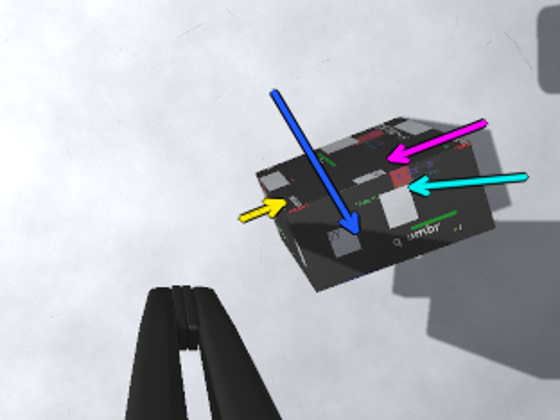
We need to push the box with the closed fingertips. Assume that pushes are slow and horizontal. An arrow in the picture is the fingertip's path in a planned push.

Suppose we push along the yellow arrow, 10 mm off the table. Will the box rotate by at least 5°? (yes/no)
no
